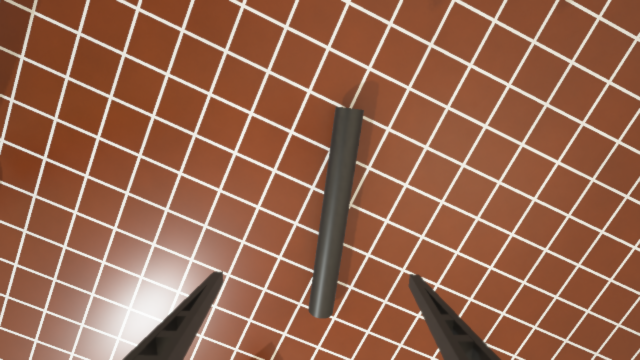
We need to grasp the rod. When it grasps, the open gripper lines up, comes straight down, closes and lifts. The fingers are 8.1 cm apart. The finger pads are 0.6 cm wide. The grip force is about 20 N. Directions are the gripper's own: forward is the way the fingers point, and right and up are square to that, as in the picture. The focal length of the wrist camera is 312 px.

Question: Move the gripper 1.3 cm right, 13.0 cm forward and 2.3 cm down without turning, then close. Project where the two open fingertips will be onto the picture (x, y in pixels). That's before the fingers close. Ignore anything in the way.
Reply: (285, 222) and (379, 224)

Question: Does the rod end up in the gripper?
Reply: No
